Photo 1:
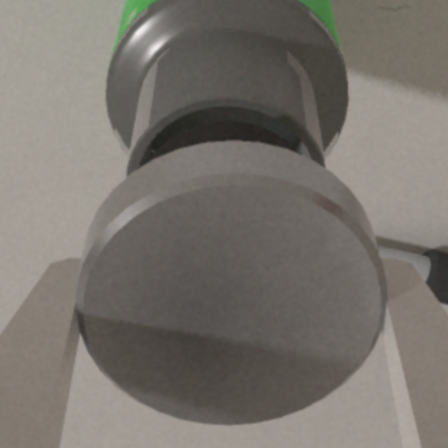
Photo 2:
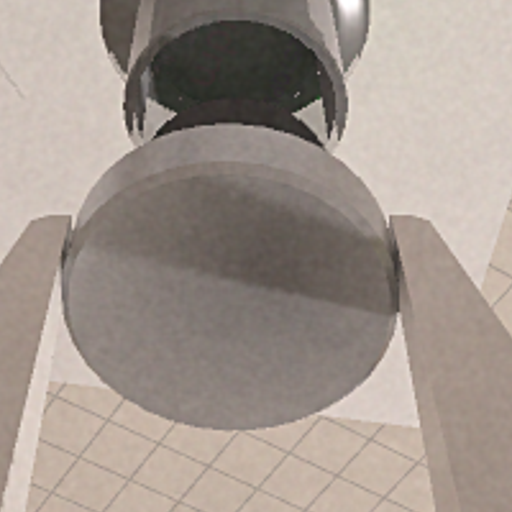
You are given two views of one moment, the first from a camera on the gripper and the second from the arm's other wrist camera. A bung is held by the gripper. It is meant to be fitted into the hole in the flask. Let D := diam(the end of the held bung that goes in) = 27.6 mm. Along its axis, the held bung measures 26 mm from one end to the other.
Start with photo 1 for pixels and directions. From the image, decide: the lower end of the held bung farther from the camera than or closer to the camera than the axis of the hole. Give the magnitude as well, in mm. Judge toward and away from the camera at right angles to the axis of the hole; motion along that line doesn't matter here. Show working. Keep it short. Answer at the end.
Photo 1: leading end at (225, 199), hole at (226, 186)
Photo 2: leading end at (236, 182), hole at (235, 110)
Let g be the gap along the axis, d the offset away from photo 1's camera, and s the offset to the right in photo 1
s ≈ -0.1 mm
In photo 1 it looks 1.9 mm out along the axis: 0.52 g + 0.85 d = 1.9
In photo 2 it looks 9.6 mm out along the axis: 0.5 g - 0.86 d - 0.02 s = 9.6
Solving: g = 11.2 mm, d = -4.6 mm
So: Closer, 4.6 mm
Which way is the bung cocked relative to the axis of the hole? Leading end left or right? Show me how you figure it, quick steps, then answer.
Leading end at (225, 199)
20 mm back along its center line: (230, 283)
If it were straight, that would be at (225, 283)
The difference has a component of 5.7 px right
At about 7.82 px/mm, that's 5.7 / 7.82 = 0.7 mm
Its rear end leans asin(0.7 / 20) = 2° that way, so its leading end points left
So: Left
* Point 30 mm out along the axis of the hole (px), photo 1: (225, 306)
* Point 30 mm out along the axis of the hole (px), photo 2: (236, 239)
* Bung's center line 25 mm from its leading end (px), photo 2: (229, 305)
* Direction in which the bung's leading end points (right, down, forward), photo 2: [0.04, -0.44, 0.90]
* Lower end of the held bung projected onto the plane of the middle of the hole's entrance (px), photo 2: (235, 138)
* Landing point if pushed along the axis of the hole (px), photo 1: (226, 161)
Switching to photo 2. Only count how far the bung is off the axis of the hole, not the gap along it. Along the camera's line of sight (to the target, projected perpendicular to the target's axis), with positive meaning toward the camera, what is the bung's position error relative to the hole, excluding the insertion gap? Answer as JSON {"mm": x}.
{"mm": -4.6}
